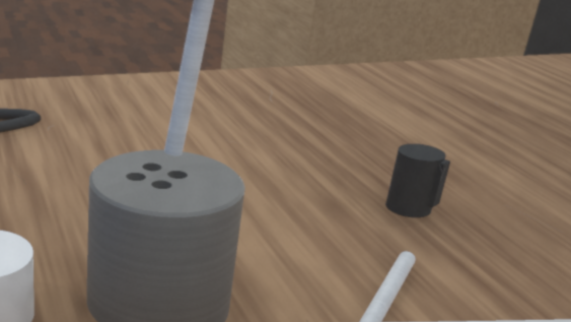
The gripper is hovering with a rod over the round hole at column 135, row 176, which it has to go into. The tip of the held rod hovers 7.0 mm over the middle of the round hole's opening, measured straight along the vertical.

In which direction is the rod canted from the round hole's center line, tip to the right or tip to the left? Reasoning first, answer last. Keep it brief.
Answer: Tip at (173, 151)
50 mm back along its center line: (200, 15)
If it were straight, that would be at (184, 12)
The difference has a component of 16.8 px to the right
At about 3.04 px/mm, that's 16.8 / 3.04 = 5.5 mm
Its top leans asin(5.5 / 50) = 6° that way, so its tip points to the left
Answer: left

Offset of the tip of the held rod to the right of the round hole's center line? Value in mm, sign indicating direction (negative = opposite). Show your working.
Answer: Tip at (173, 151), round hole at (135, 176)
Gap along the axis ≈ 7.0 mm
Pushed straight in, it lands at (171, 169)
Its miss has a component of 35.4 px to the right
Scale that way ≈ 2.75 px/mm
Offset = 35.4 / 2.75 = 12.9 mm
Answer: 12.9

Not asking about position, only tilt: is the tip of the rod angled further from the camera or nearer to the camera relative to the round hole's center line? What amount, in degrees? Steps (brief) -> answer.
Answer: If it were straight, the rod would be seen about 67° from end-on
It's seen about 66° from end-on
Its top leans 67 - 66 = 1° nearer to the camera, so its tip points further from the camera
Answer: further, 1°

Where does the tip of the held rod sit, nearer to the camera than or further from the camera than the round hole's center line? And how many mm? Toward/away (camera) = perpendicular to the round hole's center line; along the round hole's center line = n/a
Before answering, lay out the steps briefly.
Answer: Tip at (173, 151), round hole at (135, 176)
Gap along the axis ≈ 7.0 mm
Pushed straight in, it lands at (171, 169)
Its miss has a component of 9.3 px further from the camera
Scale that way ≈ 1.13 px/mm
Offset = 9.3 / 1.13 = 8.2 mm
Answer: further, 8.2 mm

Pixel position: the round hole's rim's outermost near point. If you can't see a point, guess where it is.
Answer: (135, 180)

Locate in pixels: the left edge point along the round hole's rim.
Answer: (125, 176)

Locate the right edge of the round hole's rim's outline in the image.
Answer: (145, 177)

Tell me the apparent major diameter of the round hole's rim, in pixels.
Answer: 20 px

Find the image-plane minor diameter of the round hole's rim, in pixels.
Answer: 8 px
